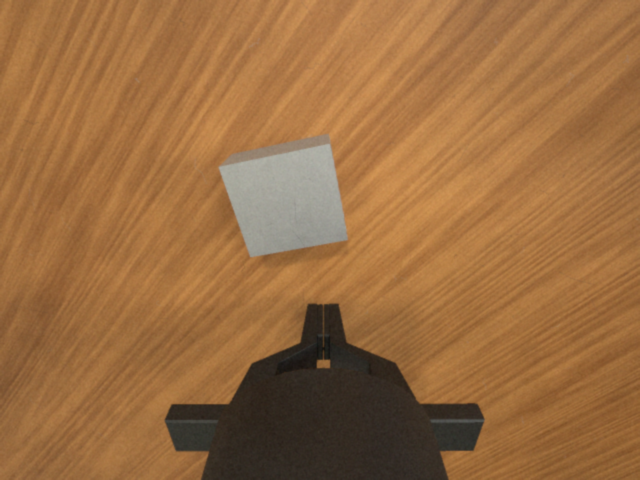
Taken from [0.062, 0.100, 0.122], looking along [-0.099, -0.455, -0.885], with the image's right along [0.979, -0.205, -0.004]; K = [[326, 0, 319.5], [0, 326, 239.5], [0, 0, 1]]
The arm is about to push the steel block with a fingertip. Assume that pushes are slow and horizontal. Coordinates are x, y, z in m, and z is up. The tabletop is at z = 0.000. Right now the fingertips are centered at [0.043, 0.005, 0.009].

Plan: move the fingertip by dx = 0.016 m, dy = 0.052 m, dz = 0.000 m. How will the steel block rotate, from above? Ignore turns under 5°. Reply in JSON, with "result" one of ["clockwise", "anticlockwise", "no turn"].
{"result": "anticlockwise"}
